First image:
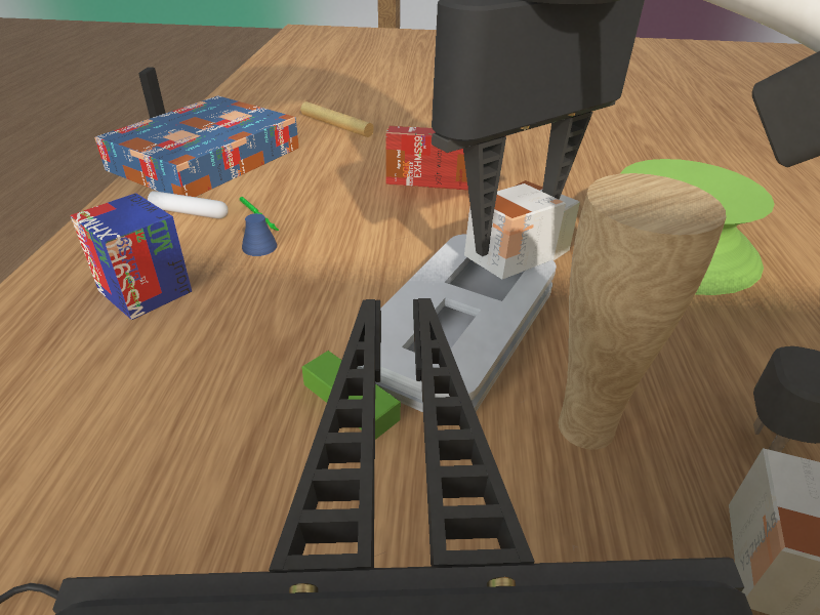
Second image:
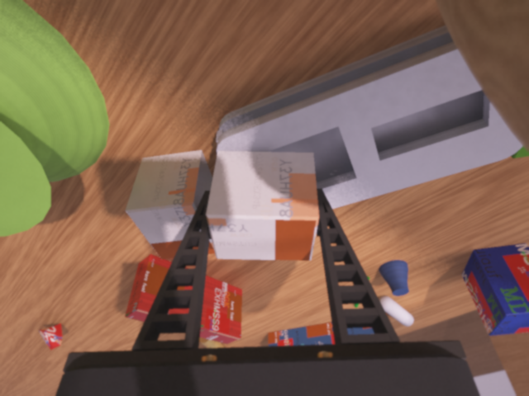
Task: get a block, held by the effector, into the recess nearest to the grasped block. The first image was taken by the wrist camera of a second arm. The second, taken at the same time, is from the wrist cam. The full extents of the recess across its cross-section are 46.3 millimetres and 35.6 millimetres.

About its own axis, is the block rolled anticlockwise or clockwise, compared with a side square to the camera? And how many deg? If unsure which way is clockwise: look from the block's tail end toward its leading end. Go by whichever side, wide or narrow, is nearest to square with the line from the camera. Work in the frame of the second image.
2.4 deg anticlockwise

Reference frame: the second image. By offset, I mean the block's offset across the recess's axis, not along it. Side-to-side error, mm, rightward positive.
-18.0 mm

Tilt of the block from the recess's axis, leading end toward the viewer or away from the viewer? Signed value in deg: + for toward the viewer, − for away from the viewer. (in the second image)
1.0

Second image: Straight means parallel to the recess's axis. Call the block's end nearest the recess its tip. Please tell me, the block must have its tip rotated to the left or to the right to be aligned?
To the left.

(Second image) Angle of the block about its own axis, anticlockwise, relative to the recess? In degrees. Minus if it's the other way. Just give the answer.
-23.8
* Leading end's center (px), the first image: [508, 258]
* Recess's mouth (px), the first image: [488, 271]
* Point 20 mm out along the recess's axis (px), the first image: [492, 242]
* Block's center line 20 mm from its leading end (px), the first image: [513, 228]
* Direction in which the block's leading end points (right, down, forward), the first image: [-0.05, 0.82, 0.56]
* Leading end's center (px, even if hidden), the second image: [266, 175]
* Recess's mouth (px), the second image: [302, 169]
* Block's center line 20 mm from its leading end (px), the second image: [264, 207]
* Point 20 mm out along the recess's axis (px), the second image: [306, 200]
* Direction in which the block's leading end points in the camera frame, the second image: [0.02, -0.76, 0.65]
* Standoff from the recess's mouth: 1.7 mm
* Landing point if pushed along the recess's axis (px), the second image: [265, 173]
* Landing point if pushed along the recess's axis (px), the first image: [508, 260]
